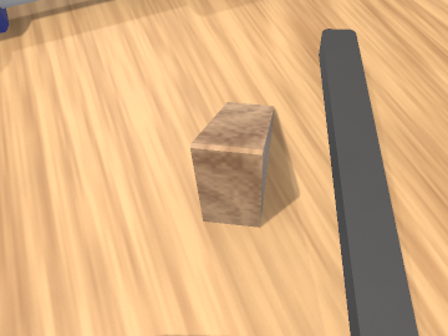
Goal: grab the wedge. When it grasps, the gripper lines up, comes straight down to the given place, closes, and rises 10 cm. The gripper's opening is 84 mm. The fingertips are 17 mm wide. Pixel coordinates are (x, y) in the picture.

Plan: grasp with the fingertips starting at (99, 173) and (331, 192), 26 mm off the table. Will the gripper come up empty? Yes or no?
No
